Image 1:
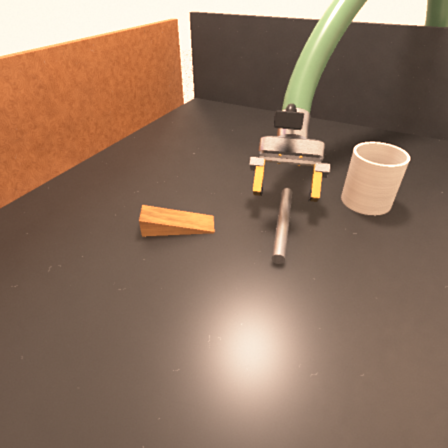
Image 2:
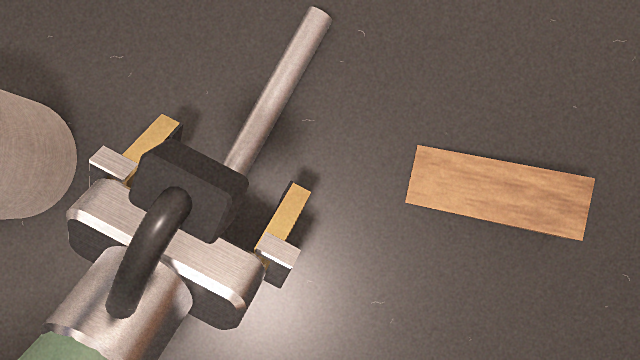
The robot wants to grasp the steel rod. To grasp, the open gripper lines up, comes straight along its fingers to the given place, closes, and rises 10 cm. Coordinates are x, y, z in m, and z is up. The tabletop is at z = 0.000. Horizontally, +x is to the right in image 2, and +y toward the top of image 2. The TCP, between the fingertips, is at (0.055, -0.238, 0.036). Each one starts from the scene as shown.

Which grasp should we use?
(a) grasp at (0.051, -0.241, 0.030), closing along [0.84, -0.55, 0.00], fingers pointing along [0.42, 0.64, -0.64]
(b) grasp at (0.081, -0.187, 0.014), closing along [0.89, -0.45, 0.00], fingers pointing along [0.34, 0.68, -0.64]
(b)
